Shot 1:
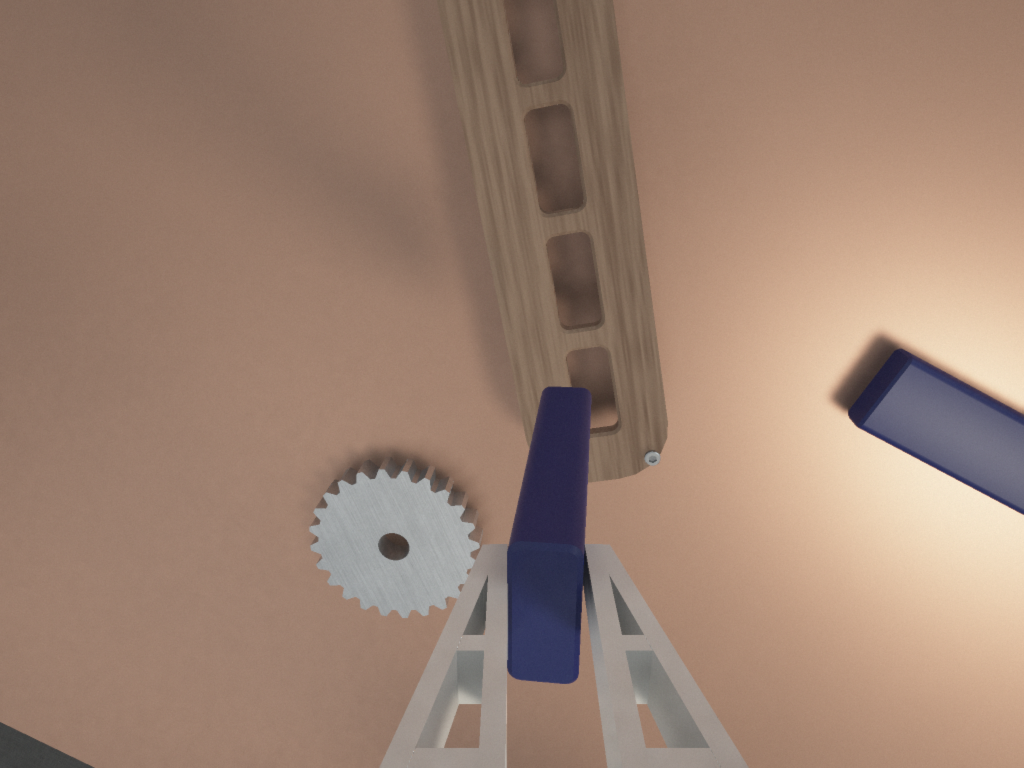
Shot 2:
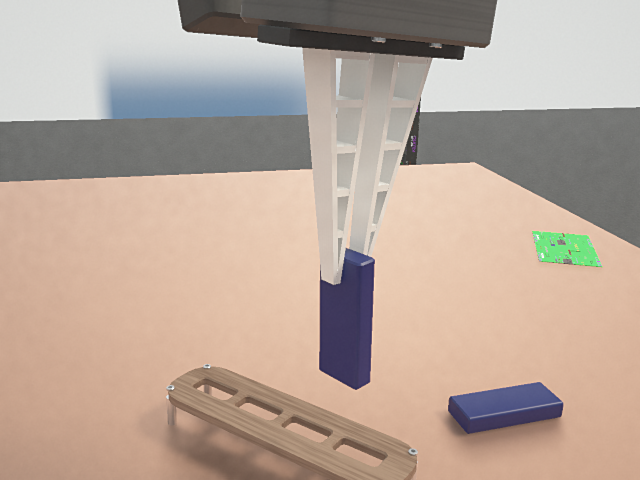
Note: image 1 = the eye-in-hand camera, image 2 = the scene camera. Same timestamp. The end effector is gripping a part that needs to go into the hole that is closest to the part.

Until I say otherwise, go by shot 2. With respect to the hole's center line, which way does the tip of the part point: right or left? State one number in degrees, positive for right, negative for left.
1

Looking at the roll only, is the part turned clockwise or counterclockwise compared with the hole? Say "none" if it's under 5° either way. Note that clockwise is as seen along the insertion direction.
clockwise

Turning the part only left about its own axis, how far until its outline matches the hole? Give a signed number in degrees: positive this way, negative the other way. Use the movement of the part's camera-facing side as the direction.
-11

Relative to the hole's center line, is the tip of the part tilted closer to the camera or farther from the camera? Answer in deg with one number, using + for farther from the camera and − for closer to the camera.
1

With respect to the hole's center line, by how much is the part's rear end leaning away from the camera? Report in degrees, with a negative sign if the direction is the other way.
-1

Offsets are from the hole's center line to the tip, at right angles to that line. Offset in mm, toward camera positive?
1 mm

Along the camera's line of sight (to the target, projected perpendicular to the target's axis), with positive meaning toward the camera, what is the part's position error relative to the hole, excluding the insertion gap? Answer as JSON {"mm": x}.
{"mm": 1}

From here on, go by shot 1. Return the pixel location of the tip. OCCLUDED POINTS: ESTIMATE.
[565, 437]

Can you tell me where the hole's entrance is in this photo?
[592, 392]

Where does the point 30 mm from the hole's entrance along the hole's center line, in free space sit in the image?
[593, 439]

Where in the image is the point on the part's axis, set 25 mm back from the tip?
[558, 494]

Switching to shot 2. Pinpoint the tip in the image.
[344, 376]

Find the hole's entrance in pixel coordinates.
[359, 450]

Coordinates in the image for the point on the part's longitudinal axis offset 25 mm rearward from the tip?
[345, 327]

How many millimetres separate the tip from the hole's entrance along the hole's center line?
41 mm

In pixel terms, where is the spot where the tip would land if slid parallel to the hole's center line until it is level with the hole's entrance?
[341, 451]

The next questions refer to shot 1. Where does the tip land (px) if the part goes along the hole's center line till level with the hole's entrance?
[569, 374]
